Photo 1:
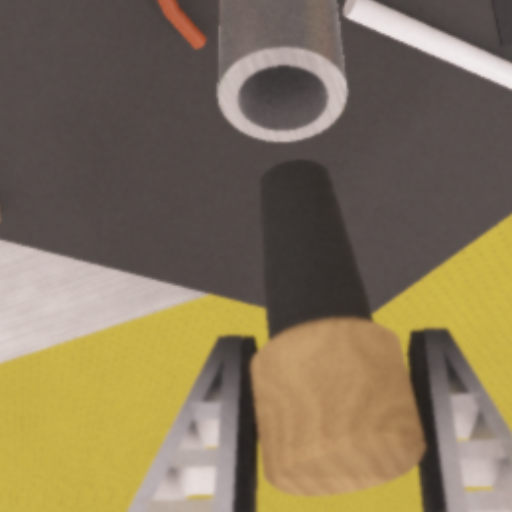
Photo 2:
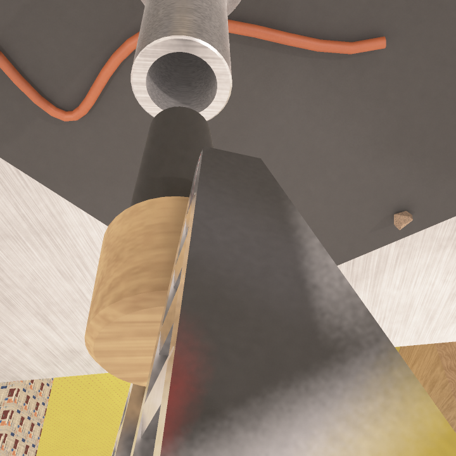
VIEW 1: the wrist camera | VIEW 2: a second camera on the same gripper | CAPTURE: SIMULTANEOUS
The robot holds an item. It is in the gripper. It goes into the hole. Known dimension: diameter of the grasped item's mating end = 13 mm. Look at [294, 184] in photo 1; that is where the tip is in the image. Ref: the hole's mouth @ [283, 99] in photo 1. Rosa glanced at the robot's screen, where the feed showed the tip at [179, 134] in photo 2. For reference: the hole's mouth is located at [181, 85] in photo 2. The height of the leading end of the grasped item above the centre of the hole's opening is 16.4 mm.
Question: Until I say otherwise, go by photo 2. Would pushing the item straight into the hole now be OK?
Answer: Not yet. Tilt the item's rear end 5.4° farther from the camera, pivoting on its tip. Move the item 1 mm farther from the camera. Then push it straight in.

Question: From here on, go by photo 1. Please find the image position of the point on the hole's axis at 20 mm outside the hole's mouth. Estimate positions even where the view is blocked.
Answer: [288, 204]

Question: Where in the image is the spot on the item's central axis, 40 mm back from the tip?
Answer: [345, 464]

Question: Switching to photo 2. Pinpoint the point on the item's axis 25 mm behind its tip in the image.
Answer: [177, 240]

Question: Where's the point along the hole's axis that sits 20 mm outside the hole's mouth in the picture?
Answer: [177, 152]

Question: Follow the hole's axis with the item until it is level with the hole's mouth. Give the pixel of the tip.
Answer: [183, 81]

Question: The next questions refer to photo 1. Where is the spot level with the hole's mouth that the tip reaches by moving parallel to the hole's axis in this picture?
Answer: [289, 99]
